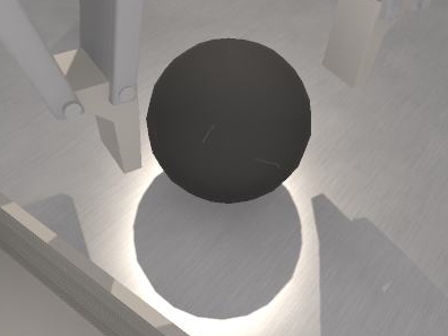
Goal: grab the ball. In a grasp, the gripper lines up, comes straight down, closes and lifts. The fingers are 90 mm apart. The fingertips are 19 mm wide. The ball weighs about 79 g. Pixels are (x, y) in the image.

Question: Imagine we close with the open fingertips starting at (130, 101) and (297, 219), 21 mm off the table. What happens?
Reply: It's held firmly, and lifts cleanly.
